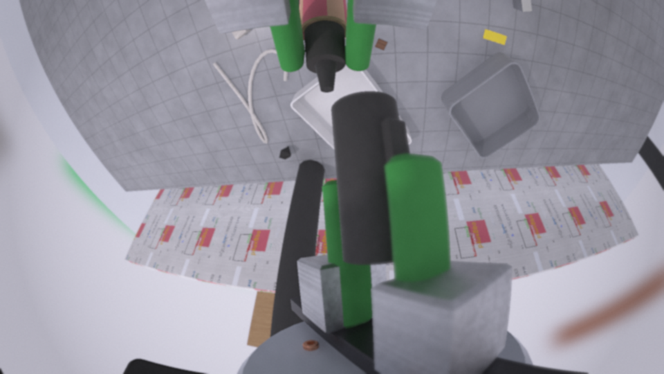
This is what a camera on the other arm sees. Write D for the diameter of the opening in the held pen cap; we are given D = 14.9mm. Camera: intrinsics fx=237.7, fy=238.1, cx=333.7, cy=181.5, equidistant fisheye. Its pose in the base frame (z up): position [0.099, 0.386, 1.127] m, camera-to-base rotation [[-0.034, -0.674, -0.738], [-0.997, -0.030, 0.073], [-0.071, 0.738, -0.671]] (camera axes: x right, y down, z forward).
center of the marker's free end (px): [327, 89]
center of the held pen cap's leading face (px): [363, 106]
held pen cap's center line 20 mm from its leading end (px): [372, 177]
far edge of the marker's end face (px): [327, 92]
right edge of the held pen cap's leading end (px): [395, 104]
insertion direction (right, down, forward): [-0.05, -1.00, 0.06]
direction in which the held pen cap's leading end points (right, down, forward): [-0.08, -0.99, 0.14]
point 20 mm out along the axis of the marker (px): [330, 151]
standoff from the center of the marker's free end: 9.0 mm
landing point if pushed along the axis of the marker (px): [361, 78]
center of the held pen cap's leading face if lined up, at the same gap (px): [328, 116]

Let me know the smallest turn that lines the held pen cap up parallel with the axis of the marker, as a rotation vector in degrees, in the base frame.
[-1, -5, -1]

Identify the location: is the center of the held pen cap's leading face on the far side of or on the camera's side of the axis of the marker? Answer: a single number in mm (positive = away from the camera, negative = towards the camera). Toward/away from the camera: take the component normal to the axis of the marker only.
-6.4

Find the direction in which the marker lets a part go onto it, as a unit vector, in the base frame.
[0.63, 0.09, -0.77]

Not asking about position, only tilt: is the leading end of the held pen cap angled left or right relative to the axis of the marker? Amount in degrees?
2° left

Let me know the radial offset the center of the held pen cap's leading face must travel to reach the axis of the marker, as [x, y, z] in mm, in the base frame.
[-5.5, 10.4, -3.3]

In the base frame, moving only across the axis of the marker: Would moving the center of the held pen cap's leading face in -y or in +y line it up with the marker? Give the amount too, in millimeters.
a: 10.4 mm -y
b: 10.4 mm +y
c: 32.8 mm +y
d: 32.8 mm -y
b

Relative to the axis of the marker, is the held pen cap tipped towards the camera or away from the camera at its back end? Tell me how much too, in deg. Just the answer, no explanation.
5° towards

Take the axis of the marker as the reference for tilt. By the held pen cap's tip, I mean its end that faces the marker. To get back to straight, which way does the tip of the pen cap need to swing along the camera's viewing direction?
Toward the camera
